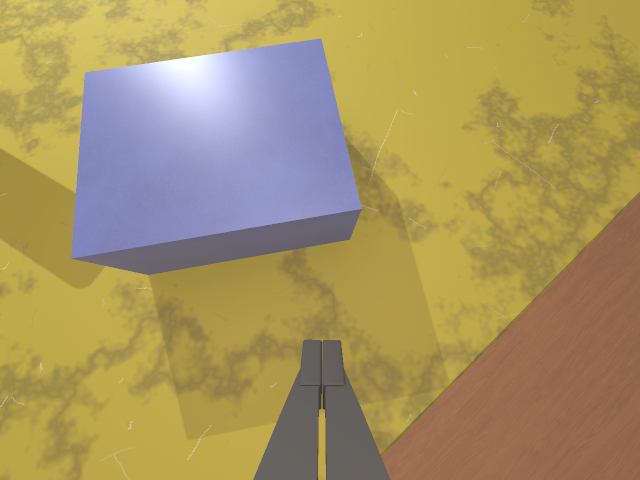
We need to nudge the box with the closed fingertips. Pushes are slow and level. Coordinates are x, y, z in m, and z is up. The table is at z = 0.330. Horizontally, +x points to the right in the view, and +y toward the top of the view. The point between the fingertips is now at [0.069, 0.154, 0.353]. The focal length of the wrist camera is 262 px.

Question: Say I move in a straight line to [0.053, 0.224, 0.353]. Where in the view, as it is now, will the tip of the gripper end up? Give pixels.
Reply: [289, 197]

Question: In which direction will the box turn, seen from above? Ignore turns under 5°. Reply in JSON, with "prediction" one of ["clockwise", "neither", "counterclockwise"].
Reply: {"prediction": "counterclockwise"}

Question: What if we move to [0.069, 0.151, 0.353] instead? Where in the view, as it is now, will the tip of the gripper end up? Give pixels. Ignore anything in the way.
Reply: [322, 358]

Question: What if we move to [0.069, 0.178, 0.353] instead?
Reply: [321, 293]
